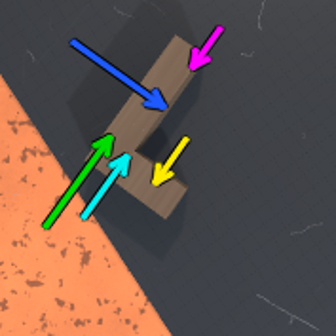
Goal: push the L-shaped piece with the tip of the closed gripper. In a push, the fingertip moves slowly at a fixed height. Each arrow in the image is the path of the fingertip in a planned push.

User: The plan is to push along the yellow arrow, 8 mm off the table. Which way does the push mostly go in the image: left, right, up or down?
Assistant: down

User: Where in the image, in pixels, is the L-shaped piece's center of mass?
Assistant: (148, 129)

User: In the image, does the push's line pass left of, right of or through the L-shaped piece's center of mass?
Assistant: Right of it

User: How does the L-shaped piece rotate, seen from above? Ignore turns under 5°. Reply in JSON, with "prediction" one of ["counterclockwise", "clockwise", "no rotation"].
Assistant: {"prediction": "clockwise"}
